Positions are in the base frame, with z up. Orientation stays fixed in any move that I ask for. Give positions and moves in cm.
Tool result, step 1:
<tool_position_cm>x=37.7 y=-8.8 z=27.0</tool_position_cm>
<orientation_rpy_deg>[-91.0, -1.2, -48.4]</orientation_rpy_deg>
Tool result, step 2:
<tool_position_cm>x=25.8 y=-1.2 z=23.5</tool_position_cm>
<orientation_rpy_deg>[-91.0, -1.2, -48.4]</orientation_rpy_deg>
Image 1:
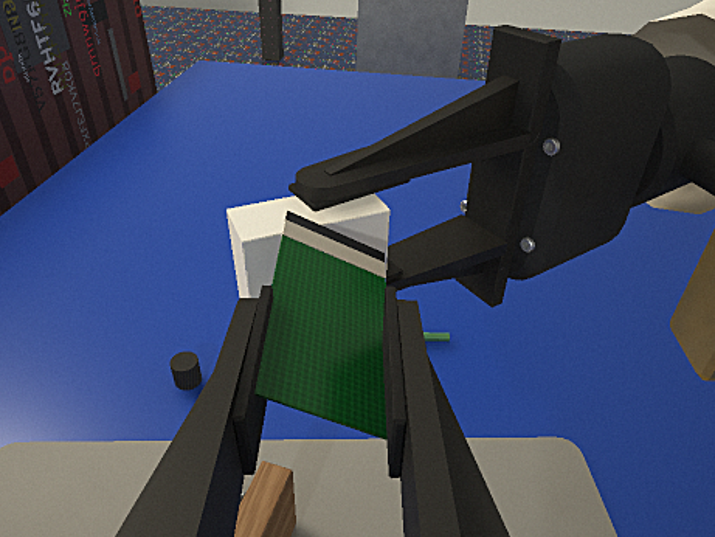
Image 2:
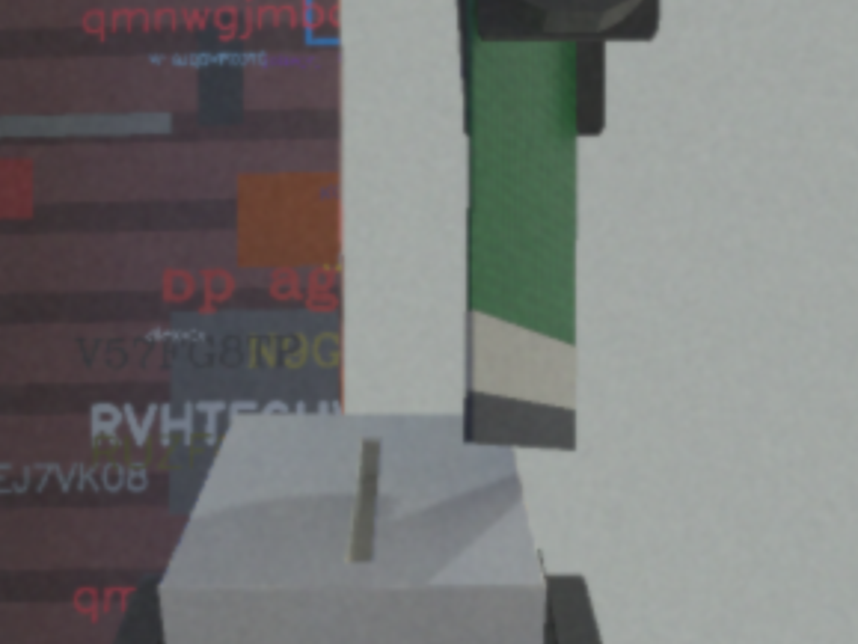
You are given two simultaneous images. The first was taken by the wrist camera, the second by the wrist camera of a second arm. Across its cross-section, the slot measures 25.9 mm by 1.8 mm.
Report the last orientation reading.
[-91.0, -1.2, -48.4]
